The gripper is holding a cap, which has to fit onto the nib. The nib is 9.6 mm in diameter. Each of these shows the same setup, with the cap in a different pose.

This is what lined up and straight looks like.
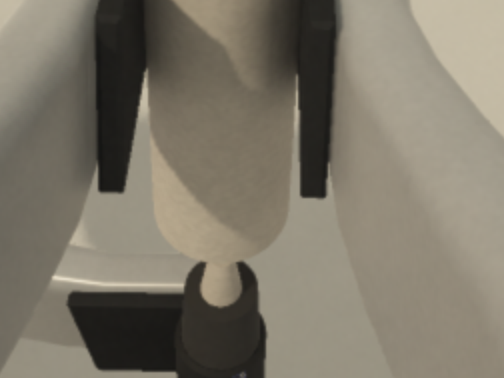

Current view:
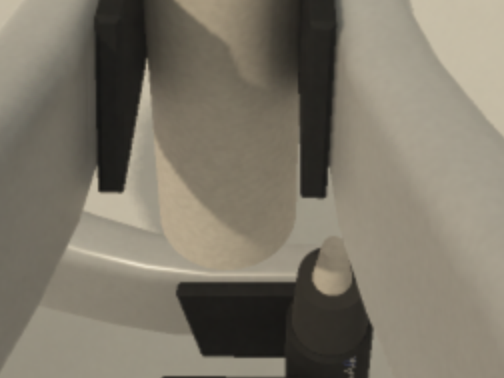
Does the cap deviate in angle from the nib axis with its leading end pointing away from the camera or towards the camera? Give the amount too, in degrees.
3° towards
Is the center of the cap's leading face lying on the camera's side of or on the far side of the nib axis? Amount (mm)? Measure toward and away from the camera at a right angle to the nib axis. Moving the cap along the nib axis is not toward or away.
4.7 mm to the camera's side
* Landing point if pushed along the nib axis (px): (231, 282)
